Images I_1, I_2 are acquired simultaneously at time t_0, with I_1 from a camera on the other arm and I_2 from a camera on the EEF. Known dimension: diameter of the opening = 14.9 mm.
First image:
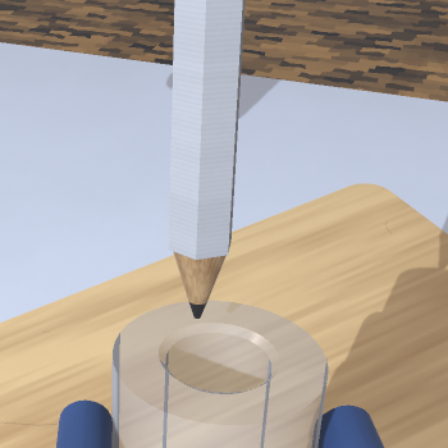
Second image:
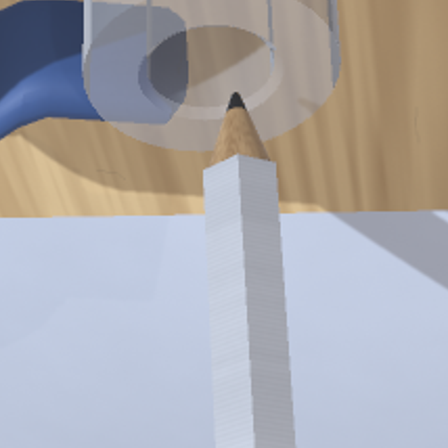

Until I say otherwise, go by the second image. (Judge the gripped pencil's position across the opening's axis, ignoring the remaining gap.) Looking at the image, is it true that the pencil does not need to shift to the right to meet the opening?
Yes
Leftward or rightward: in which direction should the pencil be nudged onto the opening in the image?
Leftward
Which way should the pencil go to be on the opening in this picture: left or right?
left
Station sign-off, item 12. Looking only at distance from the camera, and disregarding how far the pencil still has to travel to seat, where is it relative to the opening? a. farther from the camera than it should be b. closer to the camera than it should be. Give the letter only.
b
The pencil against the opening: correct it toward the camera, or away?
away
